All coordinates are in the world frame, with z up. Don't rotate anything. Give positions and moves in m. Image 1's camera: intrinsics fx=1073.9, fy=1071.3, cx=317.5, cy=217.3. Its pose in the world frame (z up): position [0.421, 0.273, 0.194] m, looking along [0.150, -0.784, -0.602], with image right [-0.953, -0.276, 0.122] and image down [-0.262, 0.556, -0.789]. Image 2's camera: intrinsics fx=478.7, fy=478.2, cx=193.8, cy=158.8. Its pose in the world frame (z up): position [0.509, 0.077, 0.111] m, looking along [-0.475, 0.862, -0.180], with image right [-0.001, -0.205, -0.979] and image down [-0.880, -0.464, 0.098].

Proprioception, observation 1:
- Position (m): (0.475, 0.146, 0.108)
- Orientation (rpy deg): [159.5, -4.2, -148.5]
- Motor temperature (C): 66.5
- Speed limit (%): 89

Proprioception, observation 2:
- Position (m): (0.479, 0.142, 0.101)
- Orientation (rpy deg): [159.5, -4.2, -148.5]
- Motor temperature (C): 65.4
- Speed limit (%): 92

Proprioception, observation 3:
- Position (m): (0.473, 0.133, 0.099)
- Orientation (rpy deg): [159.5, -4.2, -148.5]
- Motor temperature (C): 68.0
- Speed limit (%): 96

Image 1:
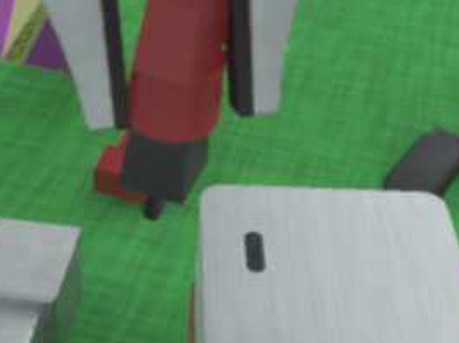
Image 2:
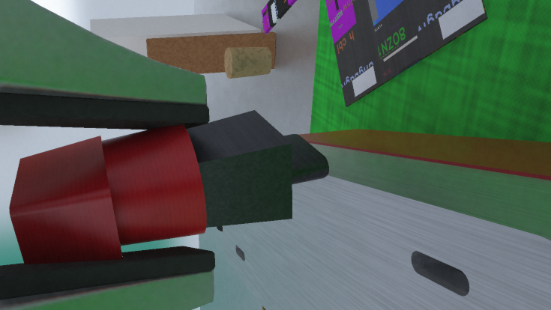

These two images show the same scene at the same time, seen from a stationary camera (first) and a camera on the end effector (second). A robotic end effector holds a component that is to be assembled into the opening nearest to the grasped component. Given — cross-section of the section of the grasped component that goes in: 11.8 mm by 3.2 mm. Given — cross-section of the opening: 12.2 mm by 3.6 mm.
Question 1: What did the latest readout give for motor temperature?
68.0 C
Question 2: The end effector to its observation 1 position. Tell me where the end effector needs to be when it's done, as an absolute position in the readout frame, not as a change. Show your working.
Now at (0.473, 0.133, 0.099)
Move by (0.002, 0.013, 0.009)
x: 0.473 + 0.002 = 0.475
y: 0.133 + 0.013 = 0.146
z: 0.099 + 0.009 = 0.108
=> (0.475, 0.146, 0.108)
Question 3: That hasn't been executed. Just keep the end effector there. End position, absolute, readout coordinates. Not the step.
(0.473, 0.133, 0.099)
